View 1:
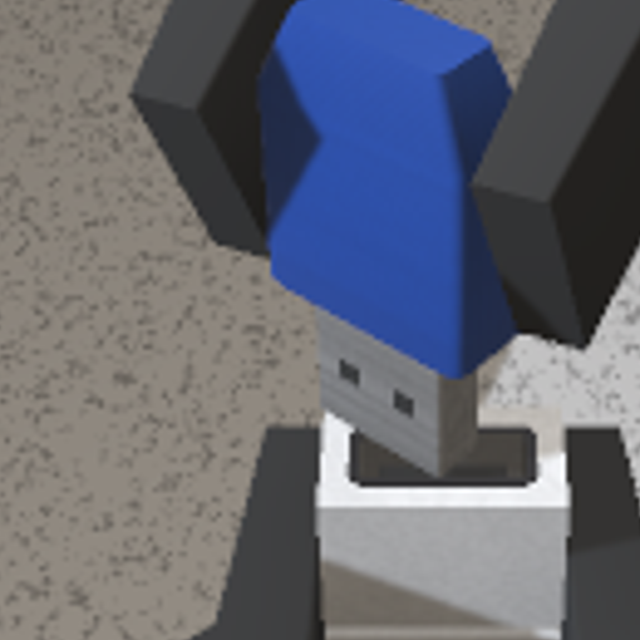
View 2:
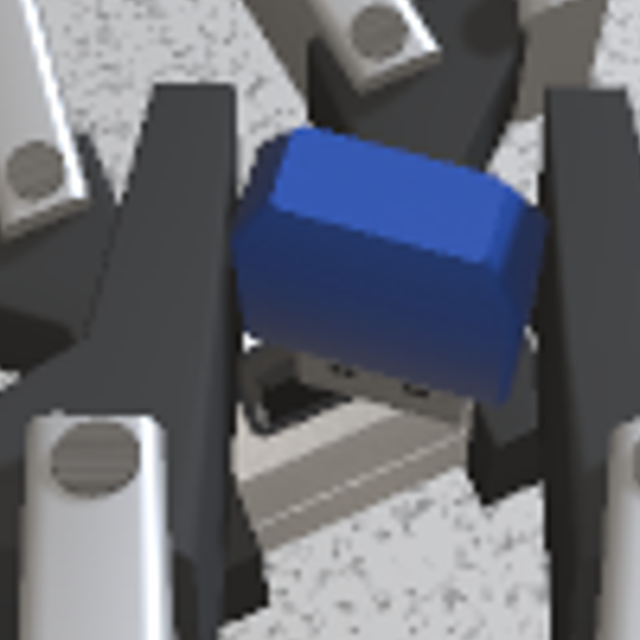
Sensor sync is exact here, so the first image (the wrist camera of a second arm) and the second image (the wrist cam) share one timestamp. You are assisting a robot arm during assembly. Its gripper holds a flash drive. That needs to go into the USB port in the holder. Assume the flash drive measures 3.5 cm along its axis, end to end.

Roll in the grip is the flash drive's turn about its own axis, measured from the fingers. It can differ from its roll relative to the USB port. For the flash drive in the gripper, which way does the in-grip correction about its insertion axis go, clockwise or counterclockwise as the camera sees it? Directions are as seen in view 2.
counterclockwise
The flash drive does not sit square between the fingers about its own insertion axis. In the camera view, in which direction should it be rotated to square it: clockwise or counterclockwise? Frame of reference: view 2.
Counterclockwise
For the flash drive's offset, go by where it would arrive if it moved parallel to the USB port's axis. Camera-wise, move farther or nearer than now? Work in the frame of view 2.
Farther
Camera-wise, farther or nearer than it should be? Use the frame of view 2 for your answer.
Nearer
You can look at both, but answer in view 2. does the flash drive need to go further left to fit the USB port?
yes
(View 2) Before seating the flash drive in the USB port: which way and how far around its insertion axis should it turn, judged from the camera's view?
counterclockwise 39.9°
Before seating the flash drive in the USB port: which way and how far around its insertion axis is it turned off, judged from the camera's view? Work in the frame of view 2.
clockwise 39.9°
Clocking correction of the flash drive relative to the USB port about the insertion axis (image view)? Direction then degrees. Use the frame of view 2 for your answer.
CCW 39.9 deg
